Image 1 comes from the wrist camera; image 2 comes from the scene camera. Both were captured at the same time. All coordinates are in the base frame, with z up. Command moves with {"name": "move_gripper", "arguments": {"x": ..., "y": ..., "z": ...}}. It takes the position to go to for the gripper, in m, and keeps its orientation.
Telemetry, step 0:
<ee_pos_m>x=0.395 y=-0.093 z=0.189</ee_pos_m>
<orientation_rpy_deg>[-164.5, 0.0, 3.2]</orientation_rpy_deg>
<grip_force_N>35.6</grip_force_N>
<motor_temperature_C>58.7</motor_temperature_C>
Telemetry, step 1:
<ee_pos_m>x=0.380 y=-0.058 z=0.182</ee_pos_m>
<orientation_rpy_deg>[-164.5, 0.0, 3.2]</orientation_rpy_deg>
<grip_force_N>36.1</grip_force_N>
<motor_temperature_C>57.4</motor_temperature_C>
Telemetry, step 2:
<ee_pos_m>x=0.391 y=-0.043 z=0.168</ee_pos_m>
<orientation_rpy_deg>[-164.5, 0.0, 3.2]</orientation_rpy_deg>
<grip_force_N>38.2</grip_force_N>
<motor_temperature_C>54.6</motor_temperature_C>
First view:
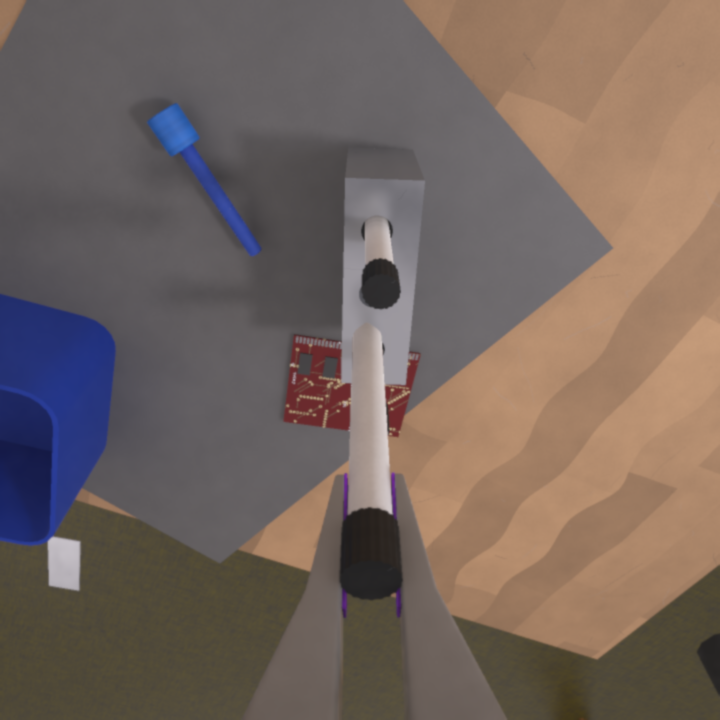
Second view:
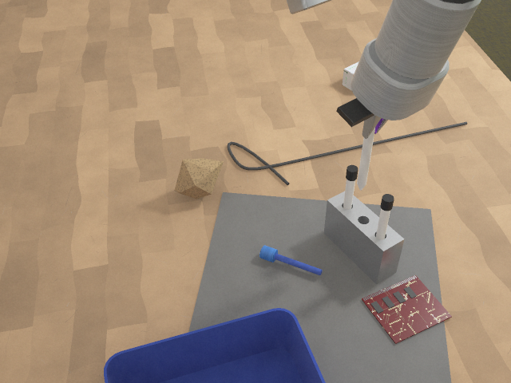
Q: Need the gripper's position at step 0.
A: x=0.395 y=-0.093 z=0.189
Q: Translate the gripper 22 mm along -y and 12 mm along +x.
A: {"name": "move_gripper", "arguments": {"x": 0.403, "y": -0.065, "z": 0.168}}
